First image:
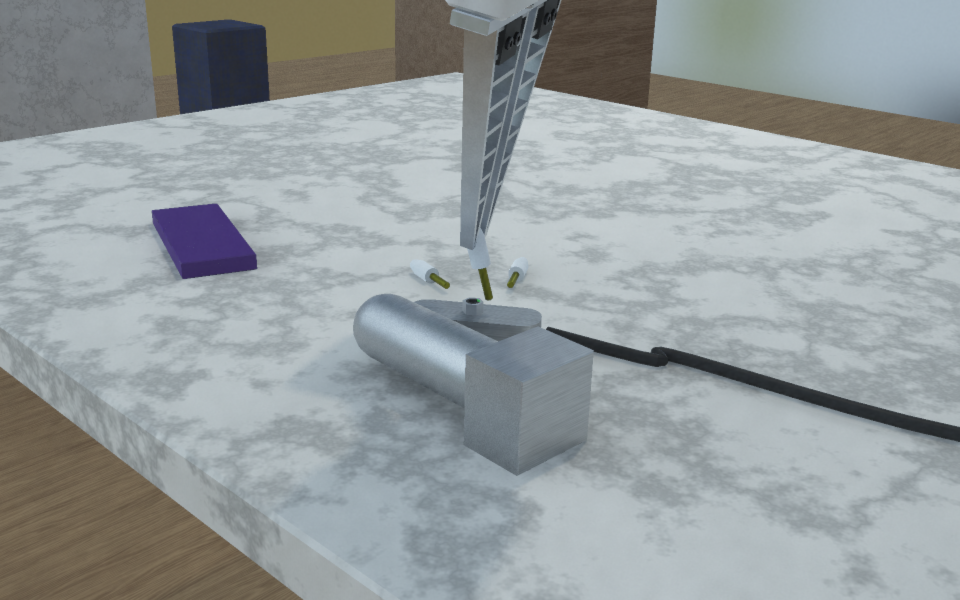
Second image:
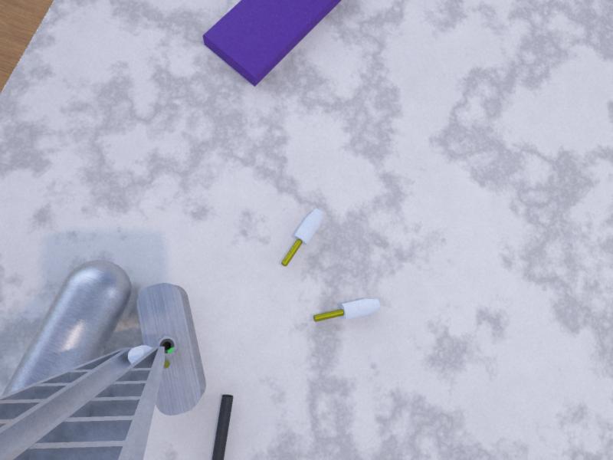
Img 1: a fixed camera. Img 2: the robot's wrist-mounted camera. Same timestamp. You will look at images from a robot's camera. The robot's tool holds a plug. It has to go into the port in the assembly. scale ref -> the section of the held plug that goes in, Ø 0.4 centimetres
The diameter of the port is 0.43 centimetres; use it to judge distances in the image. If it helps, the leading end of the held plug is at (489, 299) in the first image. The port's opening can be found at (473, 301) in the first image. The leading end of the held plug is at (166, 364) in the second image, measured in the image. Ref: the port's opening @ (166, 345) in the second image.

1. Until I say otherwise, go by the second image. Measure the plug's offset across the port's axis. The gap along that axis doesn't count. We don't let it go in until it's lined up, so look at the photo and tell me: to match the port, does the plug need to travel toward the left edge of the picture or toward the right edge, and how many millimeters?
Toward the left edge, 1 mm
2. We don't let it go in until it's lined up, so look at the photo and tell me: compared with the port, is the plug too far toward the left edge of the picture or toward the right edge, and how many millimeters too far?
Toward the right edge, 1 mm
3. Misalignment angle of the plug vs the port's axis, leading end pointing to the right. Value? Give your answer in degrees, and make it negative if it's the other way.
5
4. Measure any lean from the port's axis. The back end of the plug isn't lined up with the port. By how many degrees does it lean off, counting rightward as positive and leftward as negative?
-5°
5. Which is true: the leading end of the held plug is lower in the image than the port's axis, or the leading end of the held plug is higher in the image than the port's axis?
lower
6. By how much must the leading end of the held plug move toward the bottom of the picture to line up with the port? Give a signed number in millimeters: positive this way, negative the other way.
-8
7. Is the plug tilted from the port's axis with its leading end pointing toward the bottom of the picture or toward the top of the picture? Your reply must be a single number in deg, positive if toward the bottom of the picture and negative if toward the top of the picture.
13
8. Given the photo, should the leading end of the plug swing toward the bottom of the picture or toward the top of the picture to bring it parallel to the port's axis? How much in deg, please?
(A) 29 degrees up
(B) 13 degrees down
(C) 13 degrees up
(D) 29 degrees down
C
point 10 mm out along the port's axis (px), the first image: (473, 282)
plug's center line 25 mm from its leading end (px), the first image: (478, 251)
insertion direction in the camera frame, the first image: [-0.03, 0.92, 0.38]
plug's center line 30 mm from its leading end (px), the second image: (144, 357)
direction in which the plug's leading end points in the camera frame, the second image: [-0.02, 0.41, 0.91]
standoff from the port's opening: 2 mm
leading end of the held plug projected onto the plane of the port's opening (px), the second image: (167, 363)
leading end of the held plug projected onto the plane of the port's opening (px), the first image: (489, 303)
